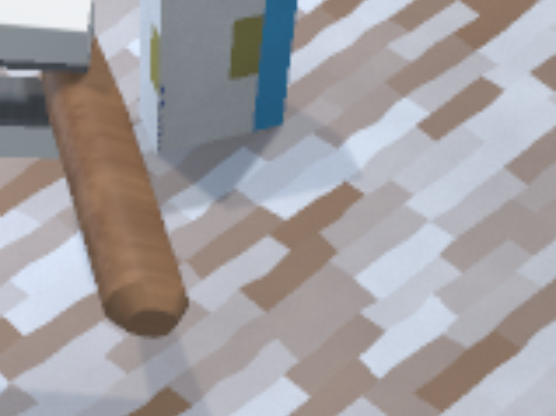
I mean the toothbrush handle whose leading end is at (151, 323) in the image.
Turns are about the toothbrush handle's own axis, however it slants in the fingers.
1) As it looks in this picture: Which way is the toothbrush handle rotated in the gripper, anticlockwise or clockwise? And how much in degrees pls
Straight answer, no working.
30° clockwise
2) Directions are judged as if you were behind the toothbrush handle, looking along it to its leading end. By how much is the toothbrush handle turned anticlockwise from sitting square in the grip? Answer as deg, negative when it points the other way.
30
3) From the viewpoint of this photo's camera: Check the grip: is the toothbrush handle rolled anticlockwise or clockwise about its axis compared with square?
Clockwise
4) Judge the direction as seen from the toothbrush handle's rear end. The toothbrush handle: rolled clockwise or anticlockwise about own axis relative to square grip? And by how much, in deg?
30° anticlockwise
